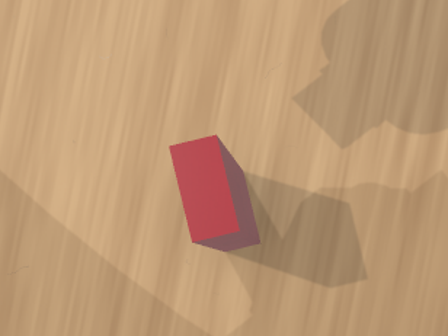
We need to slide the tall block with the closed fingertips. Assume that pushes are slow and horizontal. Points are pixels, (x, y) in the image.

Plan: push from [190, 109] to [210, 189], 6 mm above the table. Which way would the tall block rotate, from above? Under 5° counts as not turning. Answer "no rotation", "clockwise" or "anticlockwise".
anticlockwise
